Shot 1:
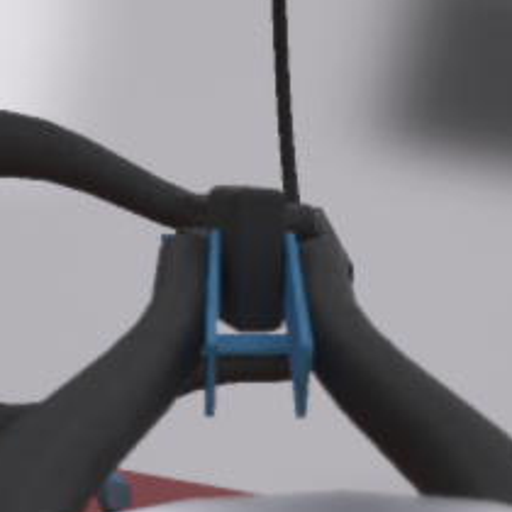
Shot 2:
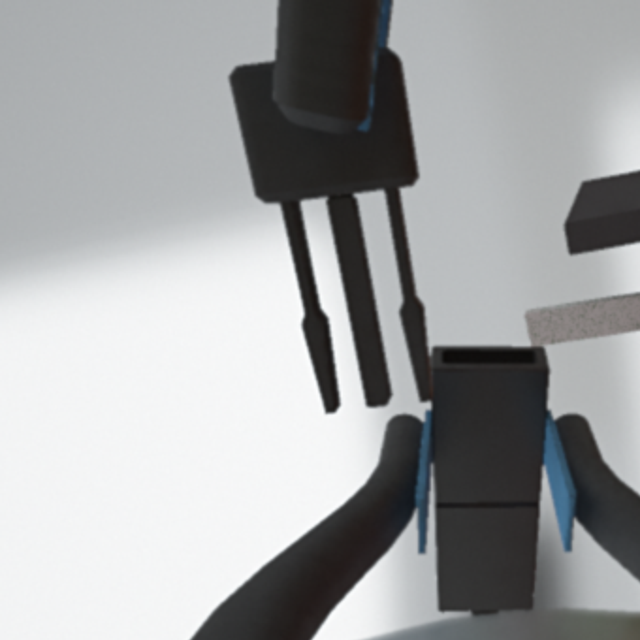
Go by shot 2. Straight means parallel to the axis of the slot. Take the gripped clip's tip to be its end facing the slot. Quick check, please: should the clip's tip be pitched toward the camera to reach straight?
No

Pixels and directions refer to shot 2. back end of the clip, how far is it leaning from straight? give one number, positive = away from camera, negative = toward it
+16°

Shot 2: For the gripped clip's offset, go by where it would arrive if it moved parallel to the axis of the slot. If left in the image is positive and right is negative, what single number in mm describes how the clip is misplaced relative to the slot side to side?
+17 mm

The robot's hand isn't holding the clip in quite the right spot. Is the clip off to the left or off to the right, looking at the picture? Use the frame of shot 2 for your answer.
It's off to the left.

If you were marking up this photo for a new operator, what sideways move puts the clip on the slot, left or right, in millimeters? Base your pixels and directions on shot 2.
Right, 17 mm

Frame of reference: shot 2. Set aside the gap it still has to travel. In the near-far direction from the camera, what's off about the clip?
It's too near the camera.

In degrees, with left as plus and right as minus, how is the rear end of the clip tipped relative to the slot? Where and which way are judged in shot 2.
+7°

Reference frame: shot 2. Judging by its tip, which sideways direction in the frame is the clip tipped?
Right

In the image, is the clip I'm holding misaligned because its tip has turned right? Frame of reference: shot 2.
Yes
